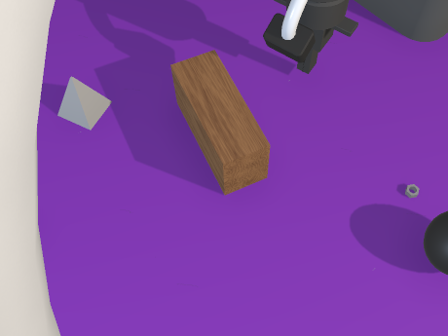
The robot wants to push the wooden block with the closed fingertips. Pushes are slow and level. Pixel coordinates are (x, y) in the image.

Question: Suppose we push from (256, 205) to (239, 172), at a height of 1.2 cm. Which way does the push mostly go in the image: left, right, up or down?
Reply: up

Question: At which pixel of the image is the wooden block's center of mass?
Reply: (219, 122)

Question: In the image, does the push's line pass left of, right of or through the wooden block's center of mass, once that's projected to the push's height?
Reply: Through it

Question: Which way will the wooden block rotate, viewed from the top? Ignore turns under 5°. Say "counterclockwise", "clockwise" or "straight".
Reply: straight
